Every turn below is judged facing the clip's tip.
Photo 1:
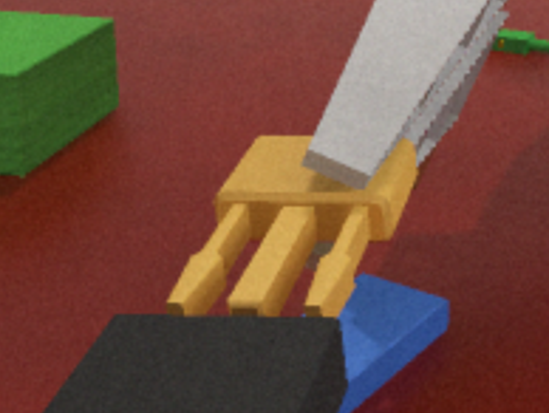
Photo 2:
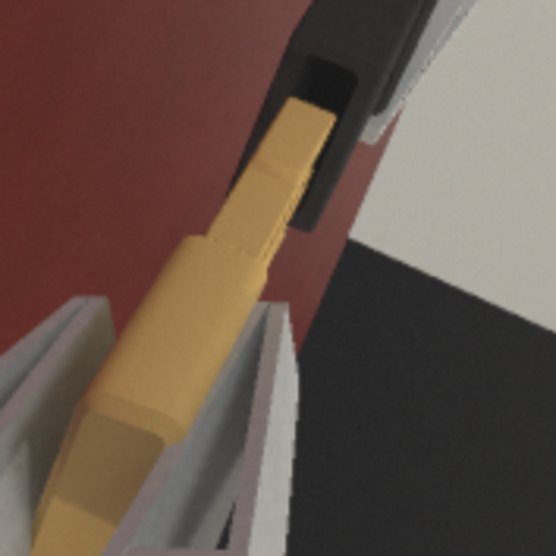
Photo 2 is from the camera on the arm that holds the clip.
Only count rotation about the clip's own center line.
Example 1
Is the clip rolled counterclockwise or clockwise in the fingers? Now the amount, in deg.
26° counterclockwise
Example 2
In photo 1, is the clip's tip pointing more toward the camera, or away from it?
Toward
